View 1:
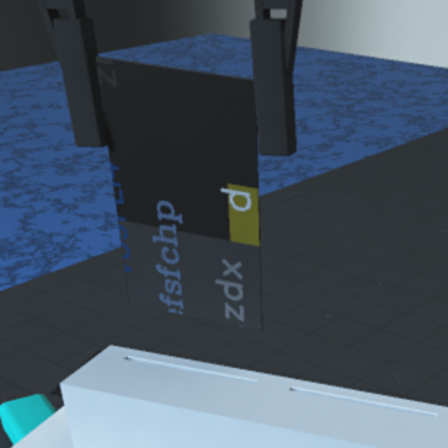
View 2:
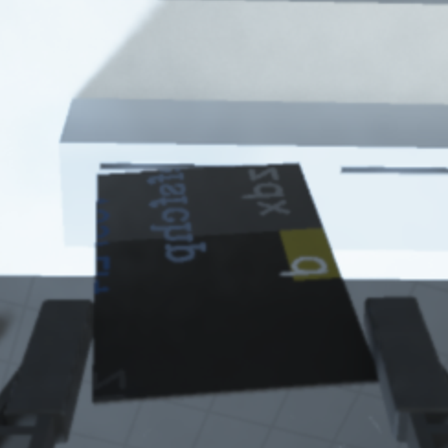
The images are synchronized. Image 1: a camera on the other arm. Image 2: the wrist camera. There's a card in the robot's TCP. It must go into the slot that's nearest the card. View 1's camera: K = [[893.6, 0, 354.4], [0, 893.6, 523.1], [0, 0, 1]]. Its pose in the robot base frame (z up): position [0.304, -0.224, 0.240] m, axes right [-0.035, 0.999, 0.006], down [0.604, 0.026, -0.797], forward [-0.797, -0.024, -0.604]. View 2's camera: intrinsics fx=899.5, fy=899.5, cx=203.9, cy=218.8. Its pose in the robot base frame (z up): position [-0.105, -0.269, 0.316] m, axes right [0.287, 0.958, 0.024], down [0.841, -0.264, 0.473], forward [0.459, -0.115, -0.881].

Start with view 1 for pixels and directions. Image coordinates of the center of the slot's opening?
(189, 369)
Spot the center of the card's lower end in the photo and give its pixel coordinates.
(194, 316)
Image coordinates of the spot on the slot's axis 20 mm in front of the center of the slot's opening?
(183, 320)
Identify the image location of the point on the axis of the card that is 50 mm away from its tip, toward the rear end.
(183, 183)
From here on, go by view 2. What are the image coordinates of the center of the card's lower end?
(198, 168)
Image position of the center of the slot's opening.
(196, 167)
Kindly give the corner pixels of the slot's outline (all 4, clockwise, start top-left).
(101, 163), (291, 165), (290, 172), (102, 169)
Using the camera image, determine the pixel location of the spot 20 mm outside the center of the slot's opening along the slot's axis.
(197, 199)
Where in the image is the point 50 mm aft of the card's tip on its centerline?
(218, 279)
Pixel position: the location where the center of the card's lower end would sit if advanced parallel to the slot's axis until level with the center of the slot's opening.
(197, 141)
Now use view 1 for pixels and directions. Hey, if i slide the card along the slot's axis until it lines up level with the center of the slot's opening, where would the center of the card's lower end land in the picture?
(199, 360)
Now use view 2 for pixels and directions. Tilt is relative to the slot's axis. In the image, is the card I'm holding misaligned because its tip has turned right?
No
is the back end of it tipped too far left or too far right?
right
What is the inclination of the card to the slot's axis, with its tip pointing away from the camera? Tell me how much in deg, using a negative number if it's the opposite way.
-4
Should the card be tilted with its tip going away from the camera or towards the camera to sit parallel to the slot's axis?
away
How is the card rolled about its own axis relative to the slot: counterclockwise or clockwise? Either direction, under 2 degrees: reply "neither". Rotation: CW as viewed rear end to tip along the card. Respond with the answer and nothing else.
counterclockwise
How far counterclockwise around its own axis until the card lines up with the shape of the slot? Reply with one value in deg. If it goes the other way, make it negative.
-3
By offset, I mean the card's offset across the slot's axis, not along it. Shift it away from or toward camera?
Away
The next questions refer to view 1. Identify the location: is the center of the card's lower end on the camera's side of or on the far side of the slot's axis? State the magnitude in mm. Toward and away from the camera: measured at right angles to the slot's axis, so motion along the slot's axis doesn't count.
far side, 7 mm
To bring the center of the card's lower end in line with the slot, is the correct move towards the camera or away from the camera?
towards
